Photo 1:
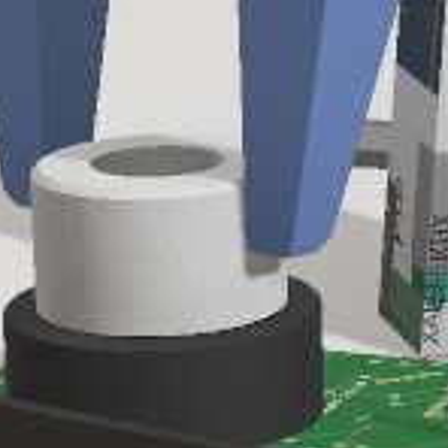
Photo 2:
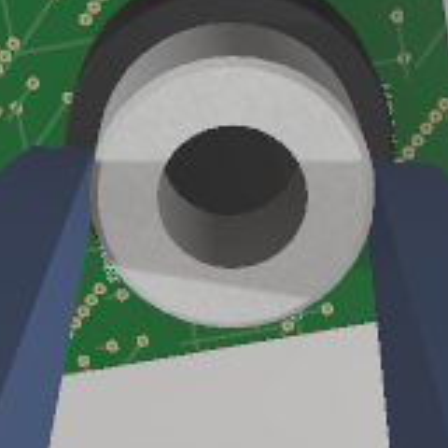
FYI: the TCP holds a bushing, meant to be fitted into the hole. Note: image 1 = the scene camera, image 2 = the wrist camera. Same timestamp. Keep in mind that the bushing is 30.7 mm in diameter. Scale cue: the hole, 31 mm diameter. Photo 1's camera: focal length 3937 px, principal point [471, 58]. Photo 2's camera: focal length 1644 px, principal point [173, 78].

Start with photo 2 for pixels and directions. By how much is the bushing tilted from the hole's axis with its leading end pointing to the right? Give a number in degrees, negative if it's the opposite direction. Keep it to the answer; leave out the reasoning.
-0.1
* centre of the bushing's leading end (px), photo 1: [162, 301]
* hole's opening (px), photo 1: [162, 303]
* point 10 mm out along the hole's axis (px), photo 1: [159, 223]
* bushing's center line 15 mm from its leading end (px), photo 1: [157, 182]
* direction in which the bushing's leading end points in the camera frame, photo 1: [0.02, 0.98, 0.21]
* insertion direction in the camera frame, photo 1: [0.02, 0.98, 0.21]
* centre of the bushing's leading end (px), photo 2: [229, 150]
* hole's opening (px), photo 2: [228, 149]
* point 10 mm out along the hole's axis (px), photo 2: [230, 175]
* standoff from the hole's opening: 0.2 mm
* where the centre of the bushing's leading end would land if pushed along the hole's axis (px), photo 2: [229, 149]
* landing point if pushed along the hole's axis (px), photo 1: [162, 303]
